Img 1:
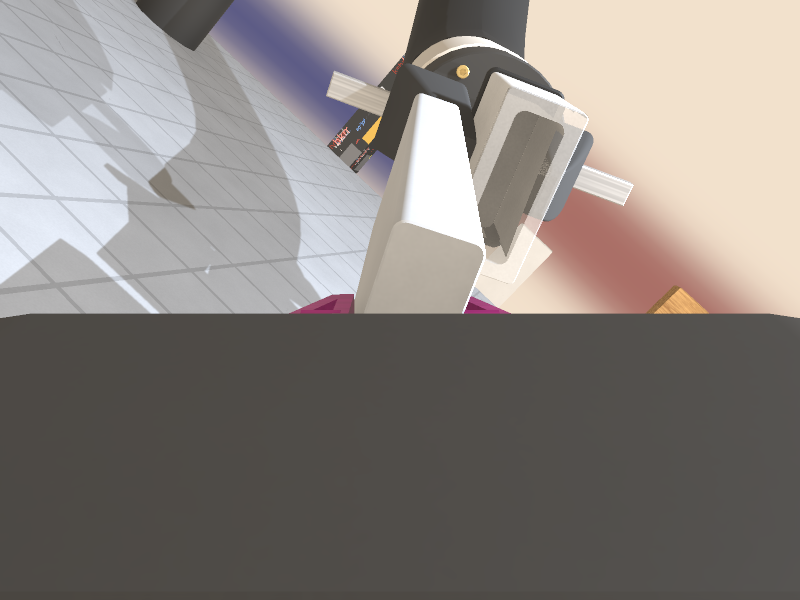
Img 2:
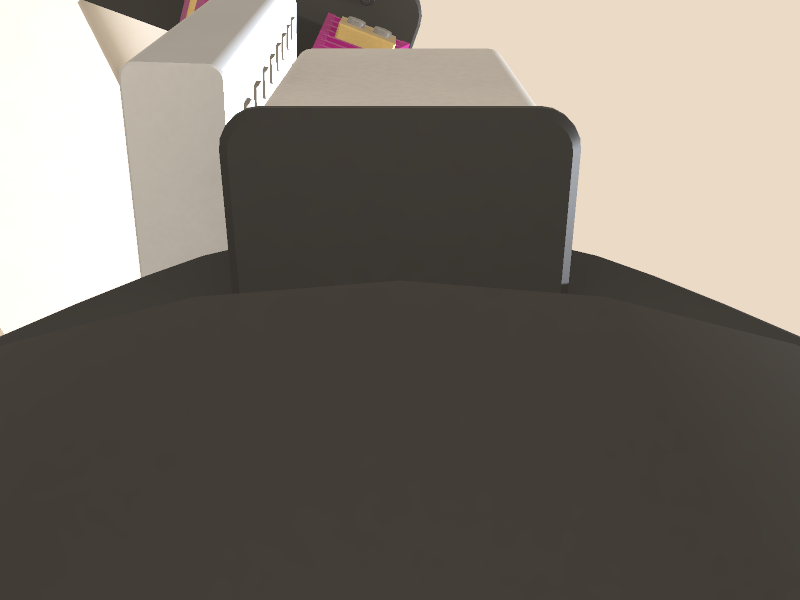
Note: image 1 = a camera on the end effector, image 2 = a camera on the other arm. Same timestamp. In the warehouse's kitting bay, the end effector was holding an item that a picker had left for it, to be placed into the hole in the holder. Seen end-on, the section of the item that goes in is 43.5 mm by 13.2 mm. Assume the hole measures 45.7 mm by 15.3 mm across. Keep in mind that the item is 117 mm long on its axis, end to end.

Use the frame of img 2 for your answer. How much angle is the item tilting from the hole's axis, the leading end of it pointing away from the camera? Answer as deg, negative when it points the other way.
+1
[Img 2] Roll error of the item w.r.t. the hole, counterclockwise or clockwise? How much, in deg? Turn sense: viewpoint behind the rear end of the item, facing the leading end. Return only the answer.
counterclockwise, 2 degrees
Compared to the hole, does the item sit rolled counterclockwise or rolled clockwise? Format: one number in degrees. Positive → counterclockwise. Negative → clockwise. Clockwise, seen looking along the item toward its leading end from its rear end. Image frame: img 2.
+2
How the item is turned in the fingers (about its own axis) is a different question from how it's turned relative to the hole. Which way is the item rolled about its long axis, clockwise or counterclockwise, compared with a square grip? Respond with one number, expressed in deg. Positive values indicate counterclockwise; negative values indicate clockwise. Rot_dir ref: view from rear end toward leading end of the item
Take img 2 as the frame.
-18
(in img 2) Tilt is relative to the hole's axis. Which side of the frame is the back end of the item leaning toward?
Left
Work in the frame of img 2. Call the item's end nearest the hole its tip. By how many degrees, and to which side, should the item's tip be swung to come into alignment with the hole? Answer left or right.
3 degrees, left
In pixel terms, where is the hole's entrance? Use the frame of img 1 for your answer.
(511, 190)
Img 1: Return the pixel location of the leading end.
(414, 171)
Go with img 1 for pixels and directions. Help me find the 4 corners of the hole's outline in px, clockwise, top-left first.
(518, 107), (567, 126), (504, 267), (458, 251)
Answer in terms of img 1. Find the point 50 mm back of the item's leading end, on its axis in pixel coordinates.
(408, 224)
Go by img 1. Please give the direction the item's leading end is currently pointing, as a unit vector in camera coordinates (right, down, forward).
[0.04, -0.40, 0.91]
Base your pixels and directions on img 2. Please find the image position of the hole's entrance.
(400, 259)
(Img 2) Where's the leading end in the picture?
(184, 228)
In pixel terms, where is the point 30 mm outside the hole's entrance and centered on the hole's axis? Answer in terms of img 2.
(400, 192)
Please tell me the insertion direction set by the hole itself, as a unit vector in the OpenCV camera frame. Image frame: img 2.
[0.00, 0.42, -0.91]
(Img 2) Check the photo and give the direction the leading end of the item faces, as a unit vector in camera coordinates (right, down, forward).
[0.04, 0.45, -0.89]
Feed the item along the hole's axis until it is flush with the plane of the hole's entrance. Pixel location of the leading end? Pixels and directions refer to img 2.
(182, 230)
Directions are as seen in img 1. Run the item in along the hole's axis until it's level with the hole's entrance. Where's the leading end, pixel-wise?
(414, 170)
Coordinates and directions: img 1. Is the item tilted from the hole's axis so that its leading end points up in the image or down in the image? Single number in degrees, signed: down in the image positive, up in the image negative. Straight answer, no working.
-1
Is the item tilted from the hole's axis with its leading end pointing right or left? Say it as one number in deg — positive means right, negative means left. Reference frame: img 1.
+3
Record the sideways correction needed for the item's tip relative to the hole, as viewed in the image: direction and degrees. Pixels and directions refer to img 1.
Left, 3°
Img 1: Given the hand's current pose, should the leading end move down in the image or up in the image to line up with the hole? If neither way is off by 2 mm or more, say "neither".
down
